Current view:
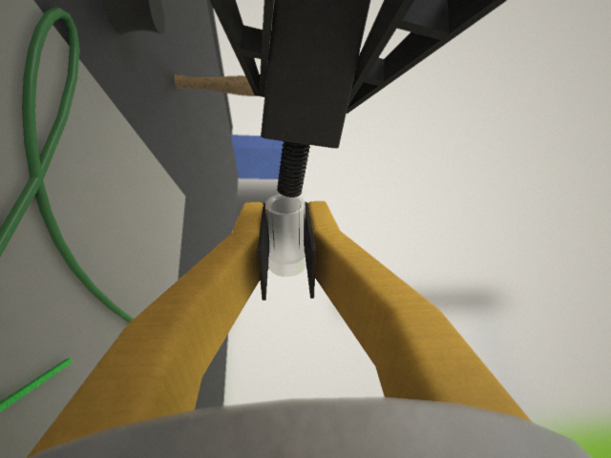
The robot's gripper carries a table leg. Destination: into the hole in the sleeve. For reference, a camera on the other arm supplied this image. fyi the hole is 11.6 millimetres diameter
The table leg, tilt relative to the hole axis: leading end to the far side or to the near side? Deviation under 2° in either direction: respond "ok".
ok
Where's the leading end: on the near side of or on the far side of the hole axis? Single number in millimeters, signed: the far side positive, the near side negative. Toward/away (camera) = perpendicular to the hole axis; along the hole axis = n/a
0.4
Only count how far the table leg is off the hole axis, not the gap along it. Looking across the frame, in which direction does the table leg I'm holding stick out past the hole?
To the right.
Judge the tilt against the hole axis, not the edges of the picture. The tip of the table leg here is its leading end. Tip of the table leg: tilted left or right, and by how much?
Left by 9°
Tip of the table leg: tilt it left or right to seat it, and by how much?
Right by 9°
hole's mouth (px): [285, 203]
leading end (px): [289, 191]
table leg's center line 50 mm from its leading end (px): [313, 34]
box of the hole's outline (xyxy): [270, 196, 299, 211]
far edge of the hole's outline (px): [285, 196]
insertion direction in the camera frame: [-0.01, 0.79, 0.62]
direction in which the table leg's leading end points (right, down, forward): [-0.16, 0.78, 0.60]
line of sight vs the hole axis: 58°
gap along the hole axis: 5.4 mm
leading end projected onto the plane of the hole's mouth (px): [289, 203]
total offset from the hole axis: 1.6 mm
